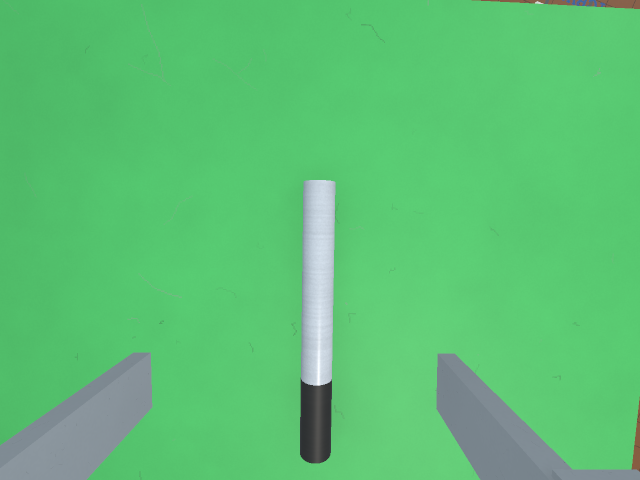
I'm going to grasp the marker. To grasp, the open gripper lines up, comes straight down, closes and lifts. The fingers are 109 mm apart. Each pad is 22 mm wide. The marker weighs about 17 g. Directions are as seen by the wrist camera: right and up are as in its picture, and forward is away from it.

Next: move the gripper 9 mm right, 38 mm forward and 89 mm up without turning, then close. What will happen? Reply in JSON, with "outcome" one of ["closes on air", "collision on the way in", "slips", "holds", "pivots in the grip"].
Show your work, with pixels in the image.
Open fingertips: (211, 168) and (427, 169)
Their height above the table: 6 mm
Way in: clear.
The fingers overlap it by 10 mm from their tips.
Width at the pads: 15 mm
Once gripped, the pads press on it head-on.
Weight: about 17 g
Center of mass: (317, 321), 69 mm horizontally from the middle of where it's gripped
The pads can hold that.
Answer: {"outcome": "holds"}

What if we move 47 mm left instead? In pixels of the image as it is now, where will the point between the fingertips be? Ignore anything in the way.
(172, 378)

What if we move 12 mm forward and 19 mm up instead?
(296, 321)
